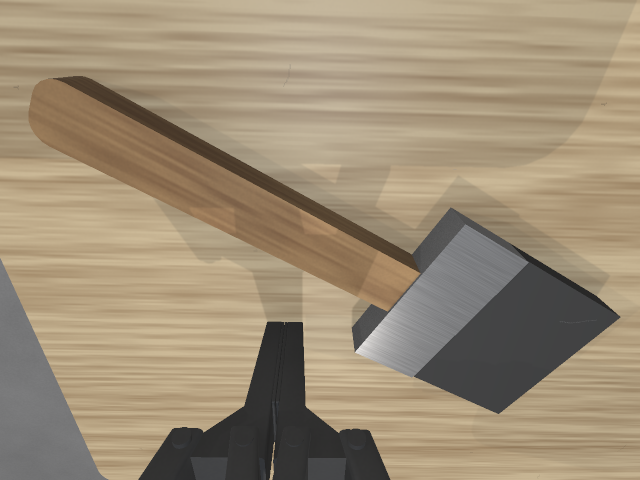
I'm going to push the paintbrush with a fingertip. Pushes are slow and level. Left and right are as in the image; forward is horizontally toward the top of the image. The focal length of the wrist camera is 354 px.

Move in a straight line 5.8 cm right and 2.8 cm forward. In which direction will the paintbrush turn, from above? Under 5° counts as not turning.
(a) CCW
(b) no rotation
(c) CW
b

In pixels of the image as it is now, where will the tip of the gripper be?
(457, 276)

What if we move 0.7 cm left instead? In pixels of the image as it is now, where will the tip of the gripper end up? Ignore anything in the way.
(267, 340)
